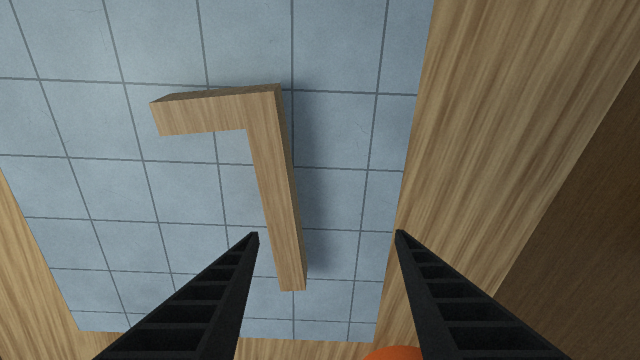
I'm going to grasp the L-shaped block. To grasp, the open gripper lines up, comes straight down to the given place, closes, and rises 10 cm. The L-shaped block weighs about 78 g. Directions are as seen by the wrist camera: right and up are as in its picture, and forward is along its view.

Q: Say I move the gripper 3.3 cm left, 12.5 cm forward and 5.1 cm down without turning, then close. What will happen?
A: It's held firmly, and lifts cleanly.

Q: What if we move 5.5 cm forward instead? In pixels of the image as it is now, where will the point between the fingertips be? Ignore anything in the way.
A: [324, 219]

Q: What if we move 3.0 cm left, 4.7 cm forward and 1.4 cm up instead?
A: [272, 197]
